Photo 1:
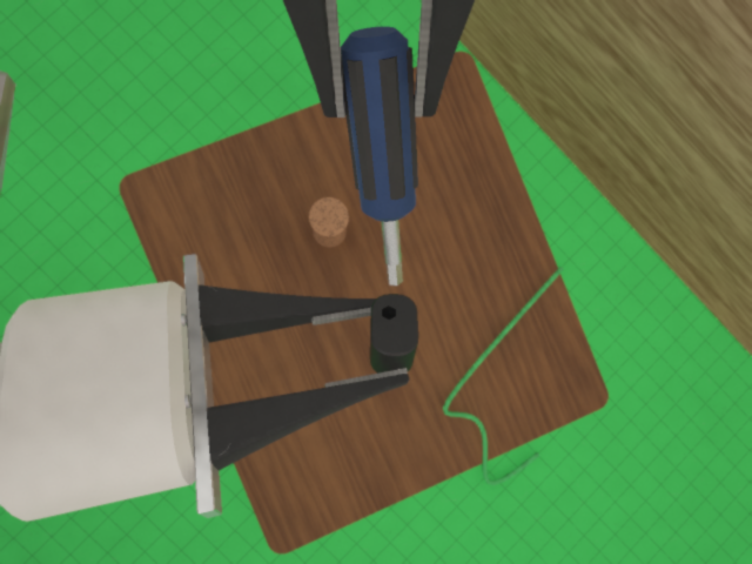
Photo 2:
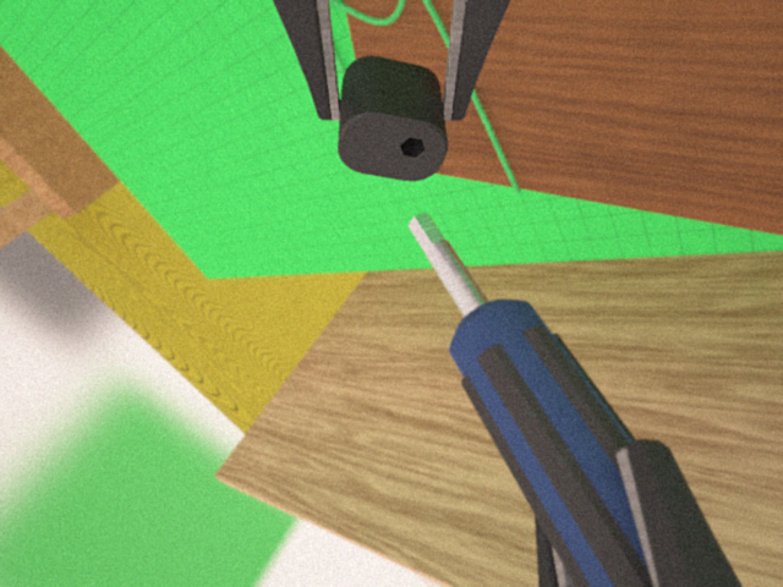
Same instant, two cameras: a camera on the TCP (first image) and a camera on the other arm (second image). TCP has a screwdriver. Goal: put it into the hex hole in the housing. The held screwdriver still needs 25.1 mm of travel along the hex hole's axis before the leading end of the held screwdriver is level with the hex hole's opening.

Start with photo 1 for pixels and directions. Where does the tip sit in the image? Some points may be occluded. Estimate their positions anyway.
[395, 281]
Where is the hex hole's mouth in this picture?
[389, 312]
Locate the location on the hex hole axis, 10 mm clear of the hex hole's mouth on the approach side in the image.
[390, 301]
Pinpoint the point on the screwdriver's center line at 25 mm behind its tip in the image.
[390, 226]
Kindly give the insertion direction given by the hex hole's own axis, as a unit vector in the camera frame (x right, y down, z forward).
[-0.02, 0.51, 0.86]
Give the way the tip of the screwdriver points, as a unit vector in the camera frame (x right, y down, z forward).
[0.09, 0.78, 0.62]
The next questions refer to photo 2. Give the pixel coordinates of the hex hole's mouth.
[412, 147]
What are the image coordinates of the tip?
[419, 220]
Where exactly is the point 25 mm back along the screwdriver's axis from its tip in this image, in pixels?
[469, 298]
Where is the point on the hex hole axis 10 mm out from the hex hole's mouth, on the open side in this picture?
[414, 173]
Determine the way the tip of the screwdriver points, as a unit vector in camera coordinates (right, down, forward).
[-0.40, -0.74, 0.55]
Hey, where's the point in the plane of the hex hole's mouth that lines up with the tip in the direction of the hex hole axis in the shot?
[414, 151]
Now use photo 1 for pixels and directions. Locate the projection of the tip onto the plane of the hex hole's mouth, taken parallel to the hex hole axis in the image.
[391, 311]
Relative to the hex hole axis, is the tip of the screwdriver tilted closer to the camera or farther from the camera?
Closer
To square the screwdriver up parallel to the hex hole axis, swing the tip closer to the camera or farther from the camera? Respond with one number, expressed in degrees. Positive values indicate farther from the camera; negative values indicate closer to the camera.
20
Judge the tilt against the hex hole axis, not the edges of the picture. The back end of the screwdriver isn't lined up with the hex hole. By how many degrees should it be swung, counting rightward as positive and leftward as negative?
+9°
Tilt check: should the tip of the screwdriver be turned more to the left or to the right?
left
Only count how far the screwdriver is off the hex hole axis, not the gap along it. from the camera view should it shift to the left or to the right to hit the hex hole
to the left
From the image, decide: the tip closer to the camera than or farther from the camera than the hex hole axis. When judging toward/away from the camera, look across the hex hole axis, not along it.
Farther
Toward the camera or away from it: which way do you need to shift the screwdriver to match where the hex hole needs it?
Toward
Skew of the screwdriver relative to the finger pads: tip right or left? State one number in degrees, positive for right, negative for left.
5
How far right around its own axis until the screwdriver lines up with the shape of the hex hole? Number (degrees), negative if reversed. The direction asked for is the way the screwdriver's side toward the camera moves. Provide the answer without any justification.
-16
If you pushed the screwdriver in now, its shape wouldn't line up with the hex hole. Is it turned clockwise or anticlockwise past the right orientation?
It's turned anticlockwise past it.
